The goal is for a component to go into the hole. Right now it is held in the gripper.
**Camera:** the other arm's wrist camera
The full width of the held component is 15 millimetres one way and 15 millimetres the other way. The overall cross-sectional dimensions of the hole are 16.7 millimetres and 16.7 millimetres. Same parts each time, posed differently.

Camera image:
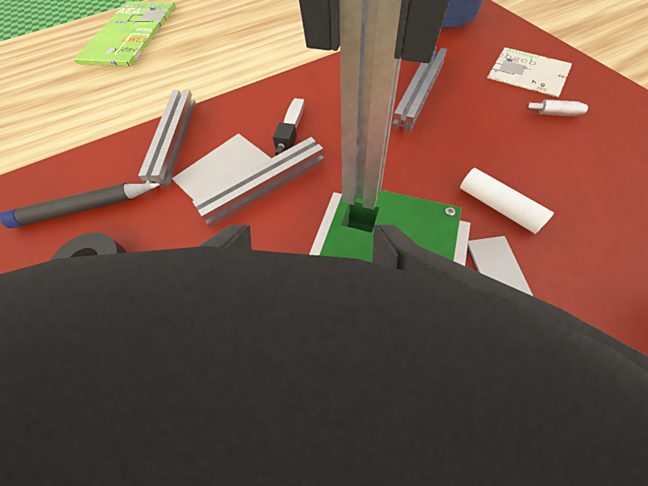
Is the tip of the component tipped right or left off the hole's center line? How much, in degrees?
0°

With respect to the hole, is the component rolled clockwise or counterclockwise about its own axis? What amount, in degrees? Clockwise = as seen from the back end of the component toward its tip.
0°

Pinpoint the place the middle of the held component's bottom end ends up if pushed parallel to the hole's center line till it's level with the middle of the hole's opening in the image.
(360, 219)

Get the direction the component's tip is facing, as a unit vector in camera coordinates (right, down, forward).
[0.06, 0.49, 0.87]

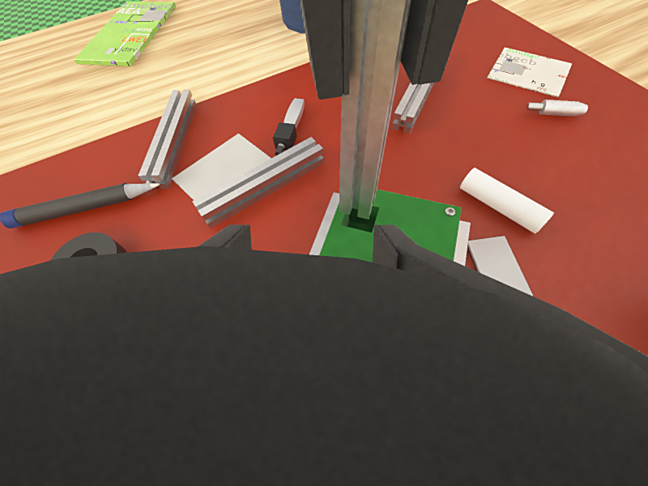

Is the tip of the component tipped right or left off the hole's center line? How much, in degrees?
Left, 2°

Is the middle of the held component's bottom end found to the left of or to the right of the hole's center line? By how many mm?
Left, 2 mm

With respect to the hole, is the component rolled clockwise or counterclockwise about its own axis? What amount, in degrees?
0°

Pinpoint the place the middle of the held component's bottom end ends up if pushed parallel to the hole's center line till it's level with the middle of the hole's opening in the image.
(357, 215)

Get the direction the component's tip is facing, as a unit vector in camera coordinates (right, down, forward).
[0.03, 0.49, 0.87]

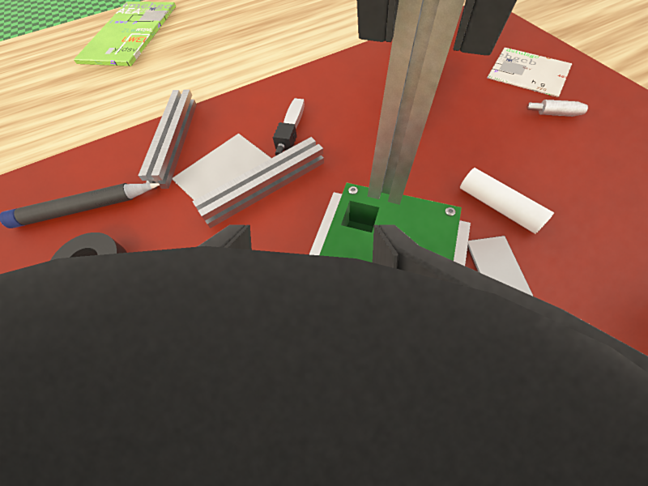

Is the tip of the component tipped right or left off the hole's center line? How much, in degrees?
Left, 2°

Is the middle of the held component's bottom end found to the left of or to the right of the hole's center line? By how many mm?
Right, 11 mm

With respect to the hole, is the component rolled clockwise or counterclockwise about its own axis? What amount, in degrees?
Clockwise, 1°

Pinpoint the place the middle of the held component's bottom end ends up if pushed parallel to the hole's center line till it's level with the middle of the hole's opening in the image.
(382, 217)

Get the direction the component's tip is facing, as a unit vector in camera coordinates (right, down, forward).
[0.02, 0.49, 0.87]

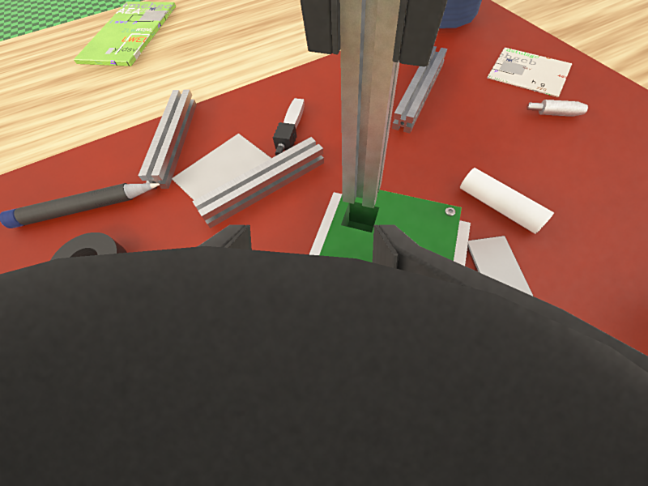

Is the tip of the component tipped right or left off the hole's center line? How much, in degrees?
0°

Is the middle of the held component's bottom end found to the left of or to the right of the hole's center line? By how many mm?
0 mm

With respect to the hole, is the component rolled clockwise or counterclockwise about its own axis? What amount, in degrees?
0°

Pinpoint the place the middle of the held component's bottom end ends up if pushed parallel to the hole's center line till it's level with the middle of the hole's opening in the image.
(360, 216)

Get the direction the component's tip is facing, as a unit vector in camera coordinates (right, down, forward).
[0.06, 0.49, 0.87]
